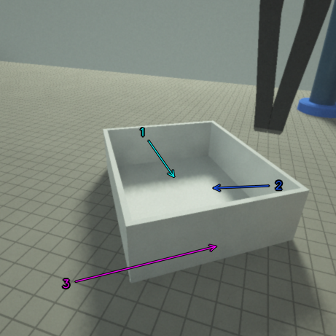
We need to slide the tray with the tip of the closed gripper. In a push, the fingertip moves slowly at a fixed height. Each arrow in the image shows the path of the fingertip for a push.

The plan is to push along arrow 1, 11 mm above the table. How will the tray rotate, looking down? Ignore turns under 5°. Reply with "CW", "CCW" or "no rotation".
no rotation
